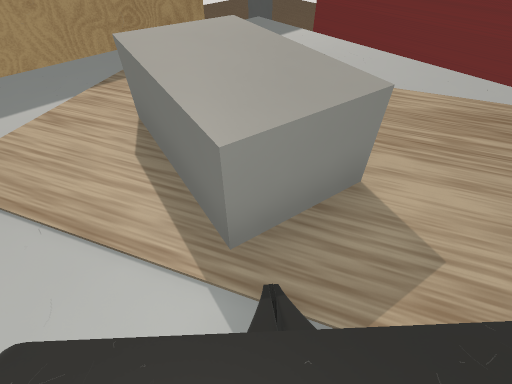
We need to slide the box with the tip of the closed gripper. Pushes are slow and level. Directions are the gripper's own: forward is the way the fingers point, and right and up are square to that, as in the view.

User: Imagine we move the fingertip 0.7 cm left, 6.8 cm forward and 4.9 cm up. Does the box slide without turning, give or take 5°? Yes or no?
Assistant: Yes
